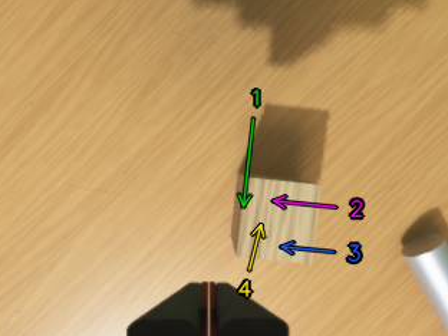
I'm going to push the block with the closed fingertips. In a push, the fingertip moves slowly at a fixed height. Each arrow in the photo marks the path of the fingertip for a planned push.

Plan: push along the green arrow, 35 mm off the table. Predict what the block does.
It slides, and turns counterclockwise by about 40° (seen from above).
